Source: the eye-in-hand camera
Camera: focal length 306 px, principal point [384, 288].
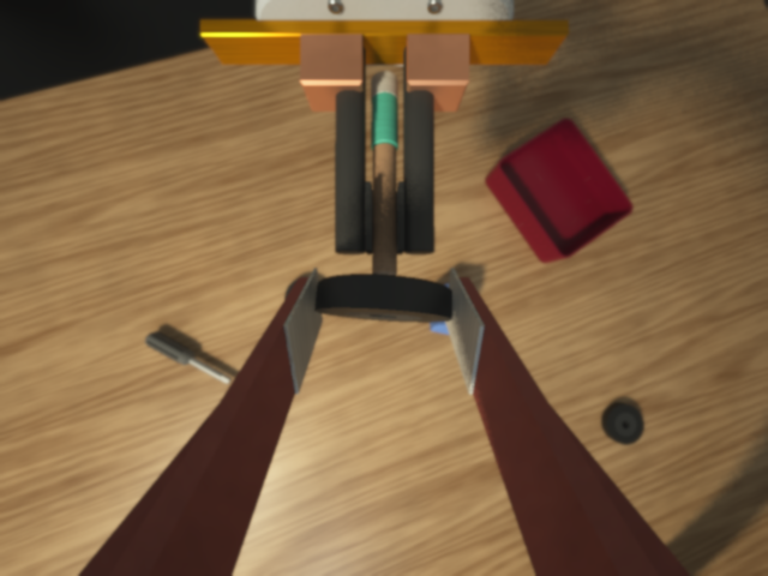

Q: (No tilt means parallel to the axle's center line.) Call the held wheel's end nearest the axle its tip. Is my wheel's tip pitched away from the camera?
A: Yes.
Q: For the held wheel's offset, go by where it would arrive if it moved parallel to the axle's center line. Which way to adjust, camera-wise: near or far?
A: Far.
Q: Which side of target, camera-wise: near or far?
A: Near.
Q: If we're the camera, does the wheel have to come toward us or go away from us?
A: away from us
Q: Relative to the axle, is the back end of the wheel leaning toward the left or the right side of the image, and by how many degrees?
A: Toward the left side, 3.7 degrees
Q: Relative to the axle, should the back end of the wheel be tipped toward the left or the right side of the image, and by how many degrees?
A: Toward the right side, 3.7 degrees
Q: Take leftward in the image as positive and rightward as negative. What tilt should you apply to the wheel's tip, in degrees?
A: 3.7°
